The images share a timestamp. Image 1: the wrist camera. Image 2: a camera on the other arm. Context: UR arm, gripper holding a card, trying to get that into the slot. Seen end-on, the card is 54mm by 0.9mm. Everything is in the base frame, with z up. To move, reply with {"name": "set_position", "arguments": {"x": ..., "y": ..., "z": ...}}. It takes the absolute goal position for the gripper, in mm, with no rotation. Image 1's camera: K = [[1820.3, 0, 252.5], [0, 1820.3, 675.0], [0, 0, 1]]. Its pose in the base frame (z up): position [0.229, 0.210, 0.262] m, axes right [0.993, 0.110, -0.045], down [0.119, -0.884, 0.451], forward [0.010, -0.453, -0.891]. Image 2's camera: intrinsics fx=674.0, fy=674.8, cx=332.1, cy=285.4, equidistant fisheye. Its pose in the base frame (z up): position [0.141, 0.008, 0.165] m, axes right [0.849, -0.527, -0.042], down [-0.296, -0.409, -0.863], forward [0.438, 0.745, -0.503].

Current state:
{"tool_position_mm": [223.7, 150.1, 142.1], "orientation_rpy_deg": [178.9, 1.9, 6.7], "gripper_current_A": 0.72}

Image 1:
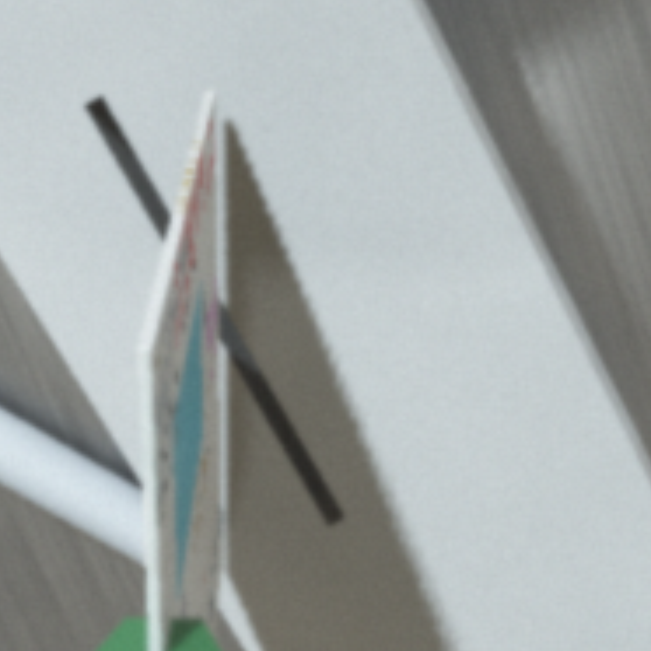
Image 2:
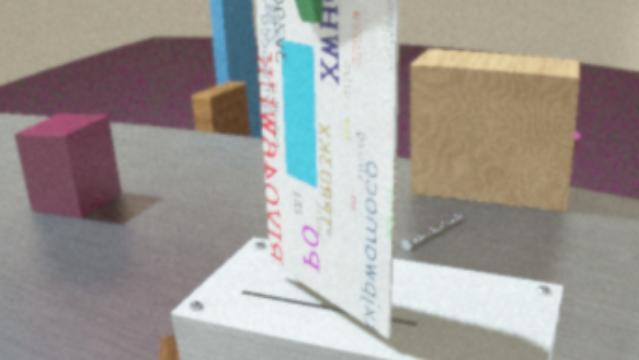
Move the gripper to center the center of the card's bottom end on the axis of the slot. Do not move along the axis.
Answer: {"name": "set_position", "arguments": {"x": 224.0, "y": 151.2, "z": 142.1}}
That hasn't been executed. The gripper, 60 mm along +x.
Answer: {"name": "set_position", "arguments": {"x": 283.7, "y": 150.1, "z": 142.1}}
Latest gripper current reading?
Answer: 0.72 A
